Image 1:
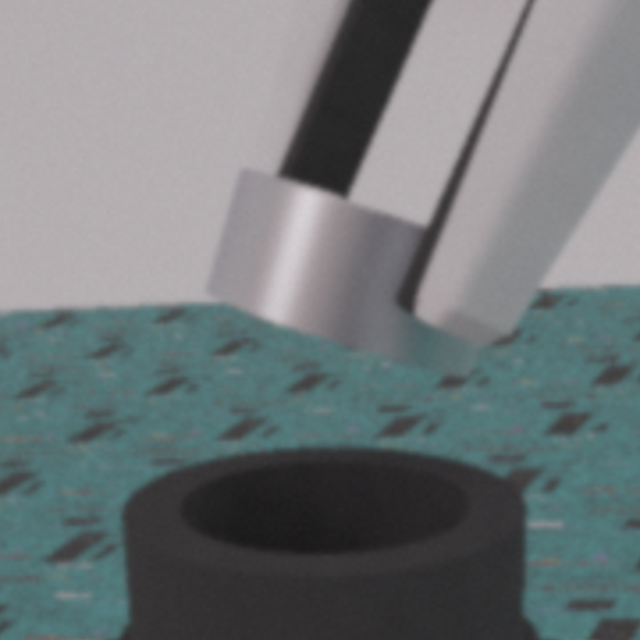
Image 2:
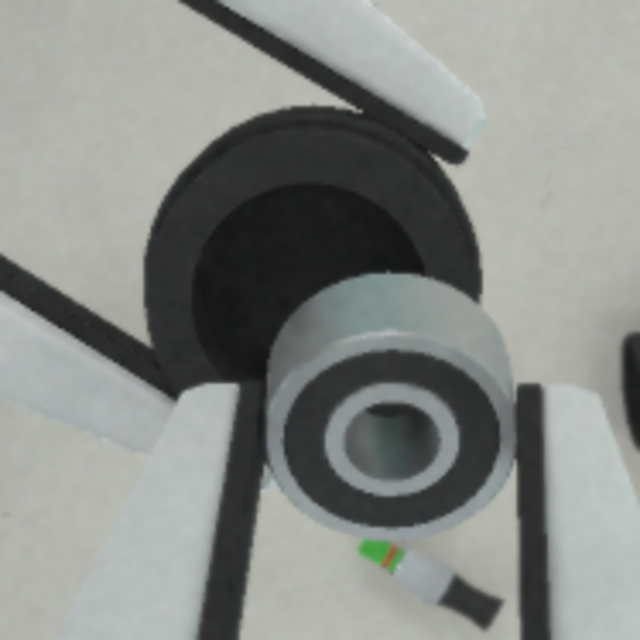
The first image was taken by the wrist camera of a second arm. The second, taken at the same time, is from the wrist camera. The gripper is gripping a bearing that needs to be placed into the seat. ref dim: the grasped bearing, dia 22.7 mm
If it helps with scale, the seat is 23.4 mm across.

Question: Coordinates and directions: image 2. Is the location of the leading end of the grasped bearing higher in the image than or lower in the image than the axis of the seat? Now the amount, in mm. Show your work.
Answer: Leading end at [390, 379], seat at [310, 302]
Gap along the axis ≈ 11.6 mm
Pushed straight in, it lands at [388, 354]
Its miss has a component of 53.6 px down in the image
Scale that way ≈ 9.95 px/mm
Offset = 53.6 / 9.95 = 5.4 mm
Answer: 5.4 mm lower
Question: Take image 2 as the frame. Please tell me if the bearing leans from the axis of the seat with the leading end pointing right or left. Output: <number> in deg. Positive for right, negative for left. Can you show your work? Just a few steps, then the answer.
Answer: Leading end at [390, 379]
10 mm back along its center line: [392, 440]
If it were straight, that would be at [391, 402]
The difference has a component of 0.2 px right
At about 11.35 px/mm, that's 0.2 / 11.35 = 0.0 mm
Its back end leans asin(0.0 / 10) = 0° that way
Answer: 0
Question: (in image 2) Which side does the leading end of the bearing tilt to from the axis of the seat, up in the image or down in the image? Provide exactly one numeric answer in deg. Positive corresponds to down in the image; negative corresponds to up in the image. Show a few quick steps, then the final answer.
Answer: Leading end at [390, 379]
10 mm back along its center line: [392, 440]
If it were straight, that would be at [391, 402]
The difference has a component of 39.1 px down in the image
At about 11.02 px/mm, that's 39.1 / 11.02 = 3.5 mm
Its back end leans asin(3.5 / 10) = 20° that way, so its leading end points up in the image
Answer: -20
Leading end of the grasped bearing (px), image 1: [337, 334]
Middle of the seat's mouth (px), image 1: [325, 504]
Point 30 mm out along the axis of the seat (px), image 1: [316, 115]
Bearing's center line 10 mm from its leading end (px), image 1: [374, 214]
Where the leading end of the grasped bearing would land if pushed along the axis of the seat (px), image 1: [340, 469]
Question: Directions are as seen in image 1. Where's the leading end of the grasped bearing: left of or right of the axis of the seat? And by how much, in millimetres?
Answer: 1.3 mm right
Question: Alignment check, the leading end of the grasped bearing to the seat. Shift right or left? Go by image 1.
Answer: Left
